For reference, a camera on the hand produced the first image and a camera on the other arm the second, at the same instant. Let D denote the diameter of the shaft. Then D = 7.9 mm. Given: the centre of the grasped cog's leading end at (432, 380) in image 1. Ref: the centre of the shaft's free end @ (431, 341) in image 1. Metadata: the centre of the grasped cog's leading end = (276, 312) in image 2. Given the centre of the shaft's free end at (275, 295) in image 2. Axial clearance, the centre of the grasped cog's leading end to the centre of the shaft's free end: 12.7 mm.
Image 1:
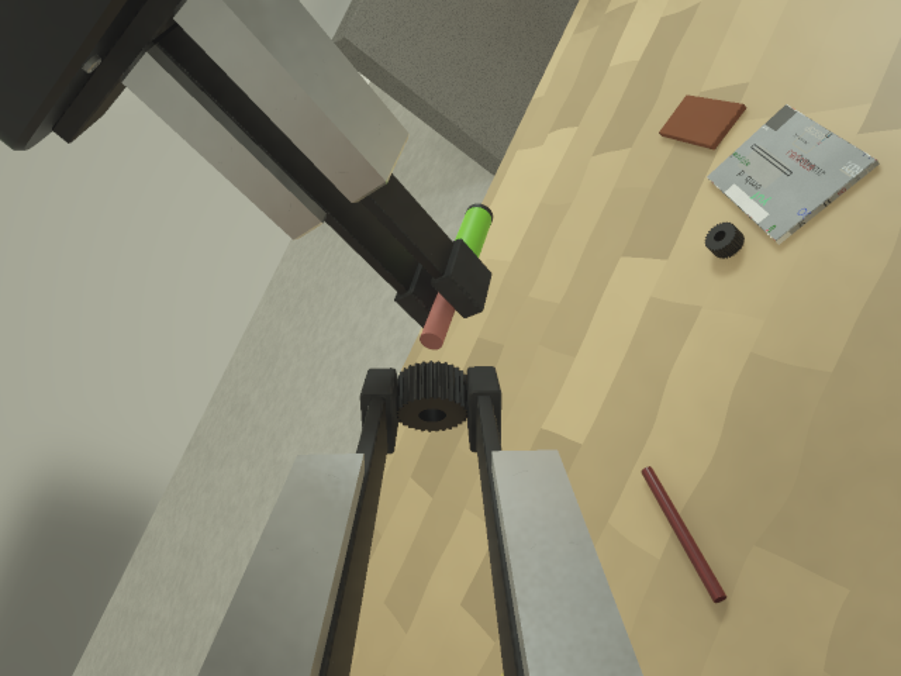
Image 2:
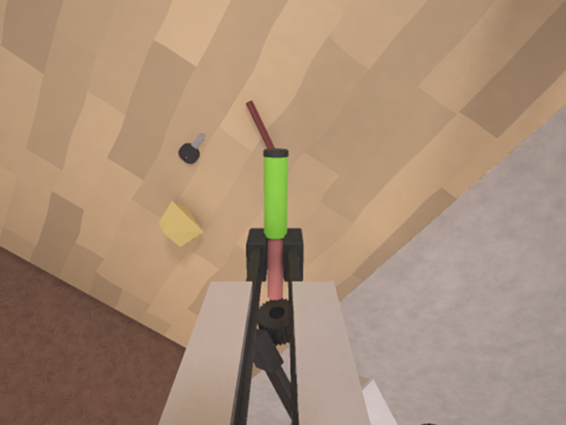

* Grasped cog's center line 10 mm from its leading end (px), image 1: (432, 407)
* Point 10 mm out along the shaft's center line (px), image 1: (422, 364)
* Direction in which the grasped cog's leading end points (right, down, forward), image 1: [-0.02, -0.81, 0.58]
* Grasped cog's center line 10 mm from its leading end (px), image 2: (279, 325)
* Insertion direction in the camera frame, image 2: [0.01, -0.96, -0.28]
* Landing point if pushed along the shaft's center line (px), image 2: (276, 291)
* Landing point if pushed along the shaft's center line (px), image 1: (442, 351)
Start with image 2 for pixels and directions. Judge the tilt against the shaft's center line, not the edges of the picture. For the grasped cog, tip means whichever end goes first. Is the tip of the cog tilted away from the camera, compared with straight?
No
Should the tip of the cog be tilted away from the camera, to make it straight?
Yes
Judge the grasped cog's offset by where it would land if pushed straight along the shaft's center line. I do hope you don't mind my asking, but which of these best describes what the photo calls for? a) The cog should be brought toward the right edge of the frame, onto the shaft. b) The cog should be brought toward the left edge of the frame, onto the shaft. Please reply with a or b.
b
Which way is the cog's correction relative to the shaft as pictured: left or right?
Left
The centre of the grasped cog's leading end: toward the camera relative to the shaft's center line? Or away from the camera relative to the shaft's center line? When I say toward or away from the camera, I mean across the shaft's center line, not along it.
Away
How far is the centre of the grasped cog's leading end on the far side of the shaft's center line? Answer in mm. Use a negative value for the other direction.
+5.2
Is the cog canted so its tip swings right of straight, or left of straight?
Left
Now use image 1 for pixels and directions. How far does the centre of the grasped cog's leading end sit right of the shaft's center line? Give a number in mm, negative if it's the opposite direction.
+4.6
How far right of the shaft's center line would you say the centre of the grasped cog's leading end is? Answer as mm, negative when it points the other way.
+4.6
